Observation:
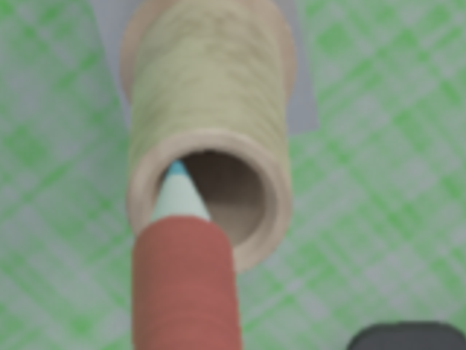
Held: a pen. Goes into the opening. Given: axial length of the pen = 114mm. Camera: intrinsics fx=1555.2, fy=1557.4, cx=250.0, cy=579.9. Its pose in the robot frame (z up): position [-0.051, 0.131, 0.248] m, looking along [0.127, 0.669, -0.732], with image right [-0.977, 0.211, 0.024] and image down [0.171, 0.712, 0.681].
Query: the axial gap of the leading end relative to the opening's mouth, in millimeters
1.4 mm

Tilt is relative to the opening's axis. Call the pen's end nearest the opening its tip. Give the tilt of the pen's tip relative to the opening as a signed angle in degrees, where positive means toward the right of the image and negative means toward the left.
-2.3°

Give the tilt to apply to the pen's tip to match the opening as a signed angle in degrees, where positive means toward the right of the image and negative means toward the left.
+2.3°

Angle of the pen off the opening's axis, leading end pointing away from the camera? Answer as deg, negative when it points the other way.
+0.2

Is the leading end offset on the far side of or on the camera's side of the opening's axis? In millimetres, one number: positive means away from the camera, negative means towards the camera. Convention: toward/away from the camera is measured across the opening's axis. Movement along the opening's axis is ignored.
-5.7

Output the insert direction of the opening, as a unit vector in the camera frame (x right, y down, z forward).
[-0.02, -0.68, 0.73]

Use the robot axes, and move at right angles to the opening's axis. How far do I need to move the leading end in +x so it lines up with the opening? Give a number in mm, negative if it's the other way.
-2.1

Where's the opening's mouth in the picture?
x=209, y=207

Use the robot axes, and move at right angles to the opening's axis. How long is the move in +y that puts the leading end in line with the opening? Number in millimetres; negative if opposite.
+6.4

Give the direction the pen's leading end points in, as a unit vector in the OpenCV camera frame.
[-0.06, -0.68, 0.73]

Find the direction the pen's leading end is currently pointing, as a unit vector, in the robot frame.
[0.04, -0.01, -1.00]

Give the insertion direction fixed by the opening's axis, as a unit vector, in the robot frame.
[0.00, 0.00, -1.00]

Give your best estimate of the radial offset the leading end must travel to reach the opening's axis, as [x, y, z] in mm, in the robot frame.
[-2.1, 6.4, 0.0]

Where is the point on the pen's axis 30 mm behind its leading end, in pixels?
x=185, y=322

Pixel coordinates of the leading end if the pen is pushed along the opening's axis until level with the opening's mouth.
x=176, y=159
